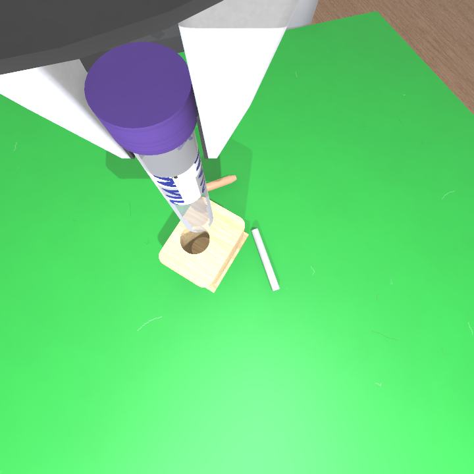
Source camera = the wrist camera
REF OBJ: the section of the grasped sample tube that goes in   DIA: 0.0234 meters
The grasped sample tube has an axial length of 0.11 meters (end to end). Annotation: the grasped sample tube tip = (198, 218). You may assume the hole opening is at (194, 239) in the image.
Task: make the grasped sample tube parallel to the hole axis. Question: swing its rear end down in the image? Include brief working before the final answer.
Tip at (198, 218)
50 mm back along its center line: (184, 187)
If it were straight, that would be at (182, 191)
The difference has a component of 3.2 px up in the image
At about 1.75 px/mm, that's 3.2 / 1.75 = 1.8 mm
Its rear end leans asin(1.8 / 50) = 2° that way, so its tip points down in the image
Answer: yes

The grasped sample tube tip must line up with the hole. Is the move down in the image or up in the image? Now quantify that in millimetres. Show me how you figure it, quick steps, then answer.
Tip at (198, 218), hole at (194, 239)
Gap along the axis ≈ 11.9 mm
Pushed straight in, it lands at (200, 222)
Its miss has a component of 17.1 px up in the image
Scale that way ≈ 1.2 px/mm
Offset = 17.1 / 1.2 = 14.3 mm
Answer: 14.3 mm down

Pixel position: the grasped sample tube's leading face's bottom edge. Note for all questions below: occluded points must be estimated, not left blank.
(197, 231)

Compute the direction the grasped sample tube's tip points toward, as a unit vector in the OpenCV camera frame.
[-0.01, 0.22, 0.98]

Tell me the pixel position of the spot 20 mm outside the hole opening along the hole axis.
(189, 234)
